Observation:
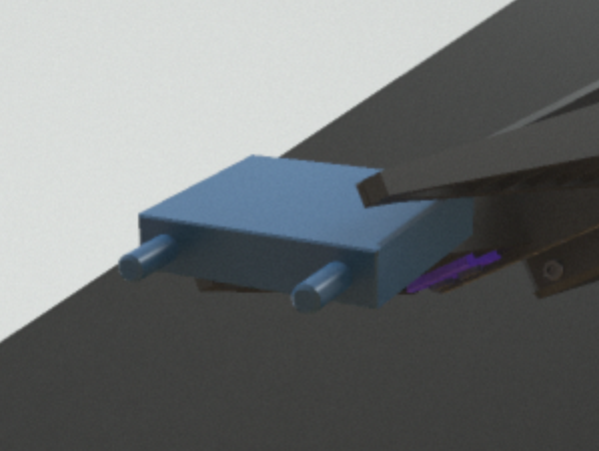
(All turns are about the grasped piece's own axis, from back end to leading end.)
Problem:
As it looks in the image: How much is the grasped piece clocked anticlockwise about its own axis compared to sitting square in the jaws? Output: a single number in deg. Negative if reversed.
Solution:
-31.7
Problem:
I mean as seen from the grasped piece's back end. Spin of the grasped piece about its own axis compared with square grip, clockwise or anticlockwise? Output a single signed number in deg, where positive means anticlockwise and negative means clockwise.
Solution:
31.7
